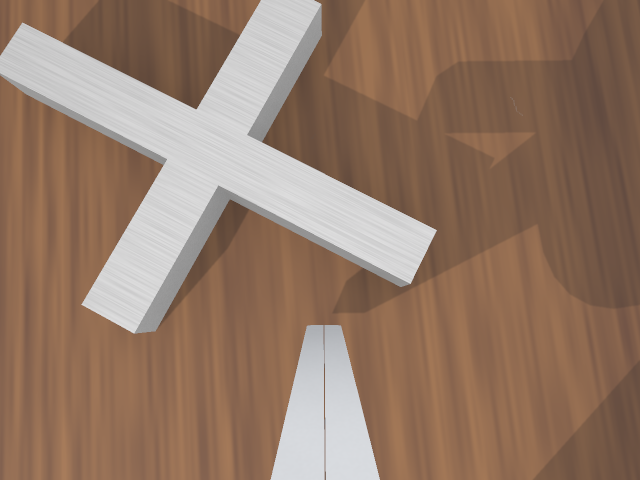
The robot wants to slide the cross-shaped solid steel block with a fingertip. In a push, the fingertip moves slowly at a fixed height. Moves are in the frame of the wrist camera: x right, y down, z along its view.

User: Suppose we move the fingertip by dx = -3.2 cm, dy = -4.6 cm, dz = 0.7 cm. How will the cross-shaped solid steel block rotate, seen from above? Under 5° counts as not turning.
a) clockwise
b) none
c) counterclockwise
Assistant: b

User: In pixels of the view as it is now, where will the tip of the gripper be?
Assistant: (205, 153)

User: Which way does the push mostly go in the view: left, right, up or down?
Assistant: up
